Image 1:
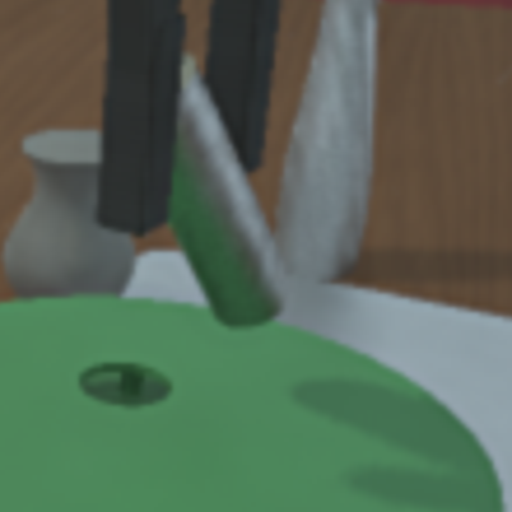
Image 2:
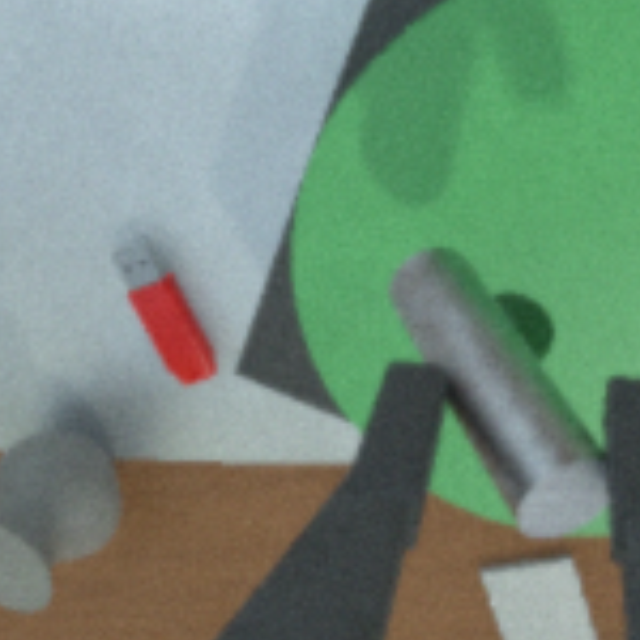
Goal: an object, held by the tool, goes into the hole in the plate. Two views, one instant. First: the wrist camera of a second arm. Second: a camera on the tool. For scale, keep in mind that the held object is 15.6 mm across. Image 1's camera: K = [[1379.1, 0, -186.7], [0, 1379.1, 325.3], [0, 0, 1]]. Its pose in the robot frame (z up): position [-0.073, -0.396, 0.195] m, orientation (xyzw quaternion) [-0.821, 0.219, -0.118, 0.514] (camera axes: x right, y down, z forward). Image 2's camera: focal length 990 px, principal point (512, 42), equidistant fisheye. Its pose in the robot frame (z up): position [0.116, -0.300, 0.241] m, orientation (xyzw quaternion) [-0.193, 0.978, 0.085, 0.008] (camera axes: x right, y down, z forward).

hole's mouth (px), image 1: (124, 383)
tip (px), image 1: (252, 298)
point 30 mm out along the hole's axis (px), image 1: (136, 242)
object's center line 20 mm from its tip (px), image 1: (217, 223)
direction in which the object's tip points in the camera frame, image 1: [0.50, 0.67, 0.56]
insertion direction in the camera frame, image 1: [0.03, 0.90, 0.44]
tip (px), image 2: (431, 284)
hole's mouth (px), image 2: (509, 333)
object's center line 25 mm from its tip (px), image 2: (487, 373)
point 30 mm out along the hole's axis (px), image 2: (500, 409)
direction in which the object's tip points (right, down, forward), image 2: [-0.41, -0.38, 0.83]
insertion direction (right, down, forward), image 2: [0.05, -0.16, 0.99]
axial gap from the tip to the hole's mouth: 18.8 mm
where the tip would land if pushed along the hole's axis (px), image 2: (443, 246)
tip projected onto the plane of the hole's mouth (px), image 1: (241, 385)
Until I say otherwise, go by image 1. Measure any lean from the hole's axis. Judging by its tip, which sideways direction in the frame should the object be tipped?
Left
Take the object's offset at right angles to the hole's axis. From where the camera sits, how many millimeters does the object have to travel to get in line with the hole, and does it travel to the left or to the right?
22.0 mm, to the left
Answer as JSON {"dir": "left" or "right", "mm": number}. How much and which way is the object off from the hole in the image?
{"dir": "right", "mm": 22.0}
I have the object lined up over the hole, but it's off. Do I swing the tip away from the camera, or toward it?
Toward the camera.
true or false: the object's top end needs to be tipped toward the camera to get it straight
false
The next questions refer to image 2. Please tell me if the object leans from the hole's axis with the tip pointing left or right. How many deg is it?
29 degrees left
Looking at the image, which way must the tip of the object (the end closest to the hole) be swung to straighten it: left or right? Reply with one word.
right
